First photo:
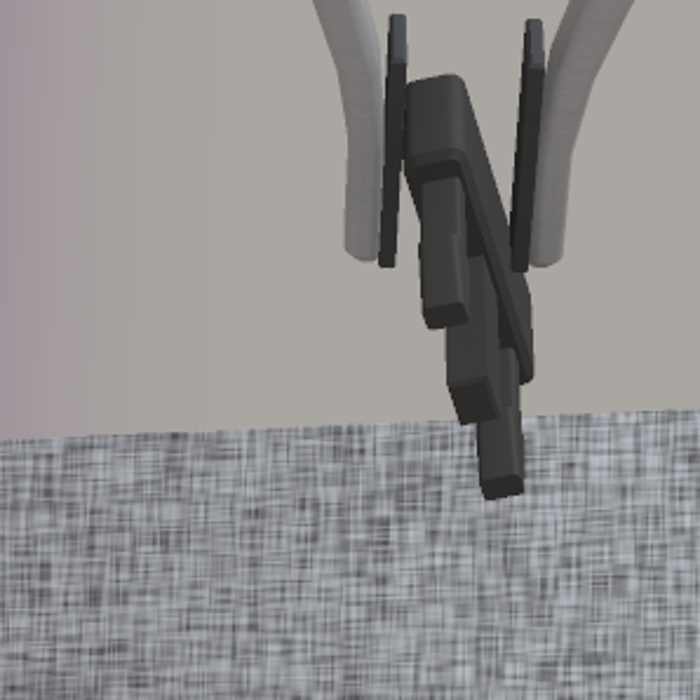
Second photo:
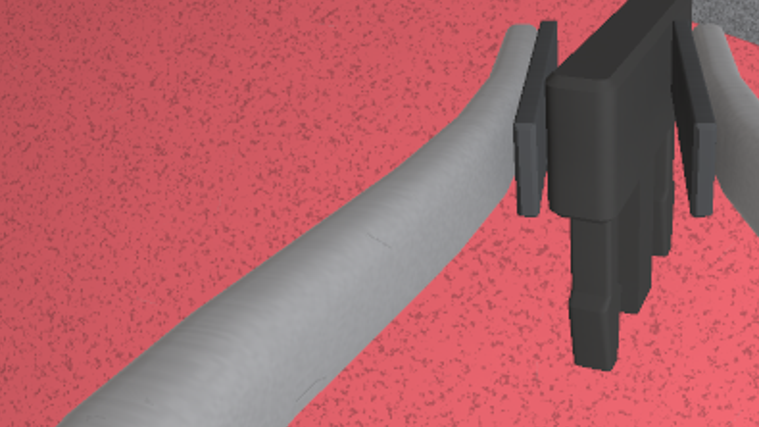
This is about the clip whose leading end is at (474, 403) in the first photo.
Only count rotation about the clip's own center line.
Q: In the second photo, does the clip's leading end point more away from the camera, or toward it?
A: Away
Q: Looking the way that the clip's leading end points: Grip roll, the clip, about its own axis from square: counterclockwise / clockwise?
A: Clockwise
